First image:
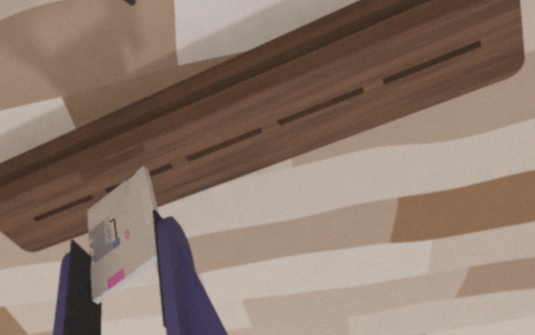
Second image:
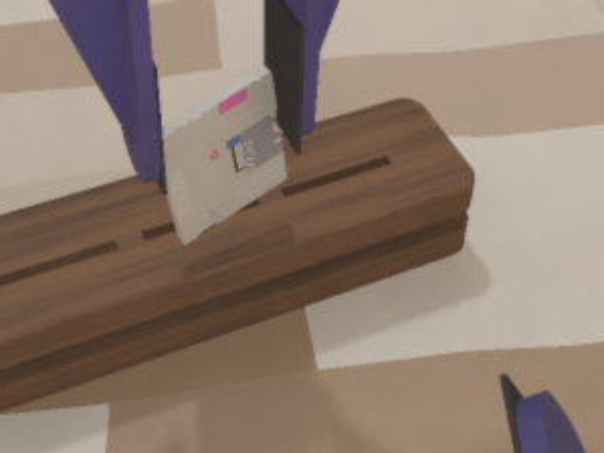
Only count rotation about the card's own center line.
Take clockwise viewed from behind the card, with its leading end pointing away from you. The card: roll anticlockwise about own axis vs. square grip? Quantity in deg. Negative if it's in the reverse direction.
13
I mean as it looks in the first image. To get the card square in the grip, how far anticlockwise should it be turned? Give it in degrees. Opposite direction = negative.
-13
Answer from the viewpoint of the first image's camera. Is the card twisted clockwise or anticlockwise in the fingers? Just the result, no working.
anticlockwise
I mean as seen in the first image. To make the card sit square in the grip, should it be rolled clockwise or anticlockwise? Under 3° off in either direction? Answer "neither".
clockwise
